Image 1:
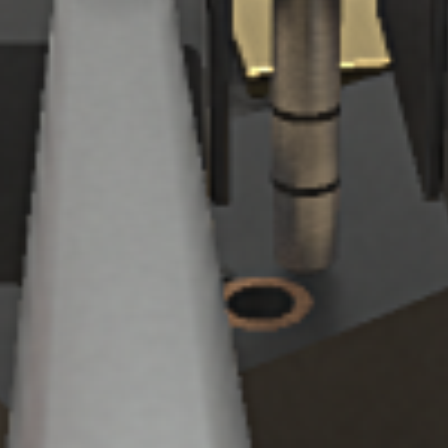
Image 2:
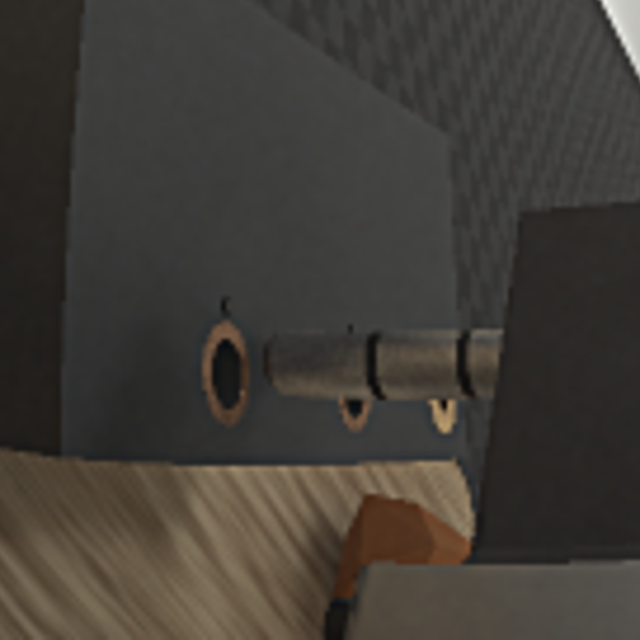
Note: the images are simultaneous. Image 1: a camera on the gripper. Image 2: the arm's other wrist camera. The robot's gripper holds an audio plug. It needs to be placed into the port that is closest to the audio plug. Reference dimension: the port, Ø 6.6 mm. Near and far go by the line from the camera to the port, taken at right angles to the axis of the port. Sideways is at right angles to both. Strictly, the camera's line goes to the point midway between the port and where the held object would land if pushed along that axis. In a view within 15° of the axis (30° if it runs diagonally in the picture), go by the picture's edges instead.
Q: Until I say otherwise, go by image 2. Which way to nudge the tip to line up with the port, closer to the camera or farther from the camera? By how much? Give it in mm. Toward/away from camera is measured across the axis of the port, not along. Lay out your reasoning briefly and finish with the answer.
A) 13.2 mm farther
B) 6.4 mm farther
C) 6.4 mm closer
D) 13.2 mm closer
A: Image 2: tip at [272, 362], port at [227, 373]
Image 1: tip at [305, 263], port at [260, 303]
Let g be the gap along the axis, d the offset away from image 2's camera, and s the offset downward in image 2
s ≈ -1.3 mm
In image 2 it looks 3.8 mm out along the axis: 0.92 g + 0.39 d = 3.8
In image 1 it looks 4.3 mm across the axis (right is positive): 0.8 d + 0.6 s = 4.3
Solving: g = 1.4 mm, d = 6.4 mm
=> C

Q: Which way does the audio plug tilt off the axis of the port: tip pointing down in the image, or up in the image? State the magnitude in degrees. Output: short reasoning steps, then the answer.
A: Tip at [272, 362]
10 mm back along its center line: [388, 365]
If it were straight, that would be at [388, 365]
The difference has a component of 0.0 px down in the image
At about 10.73 px/mm, that's 0.0 / 10.73 = 0.0 mm
Its tail end leans asin(0.0 / 10) = 0° that way
=> 0 deg
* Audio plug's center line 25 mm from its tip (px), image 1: [306, 23]
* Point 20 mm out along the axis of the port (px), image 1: [259, 111]
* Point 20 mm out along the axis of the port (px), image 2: [472, 379]
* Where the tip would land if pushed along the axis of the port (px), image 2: [256, 361]
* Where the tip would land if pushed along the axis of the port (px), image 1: [305, 276]
